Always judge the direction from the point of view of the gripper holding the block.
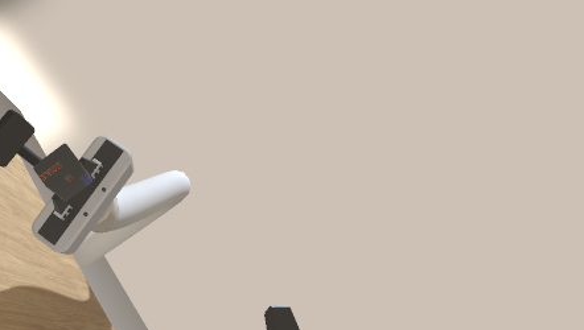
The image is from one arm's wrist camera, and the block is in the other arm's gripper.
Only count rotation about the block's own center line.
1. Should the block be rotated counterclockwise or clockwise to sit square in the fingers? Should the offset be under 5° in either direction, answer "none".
clockwise
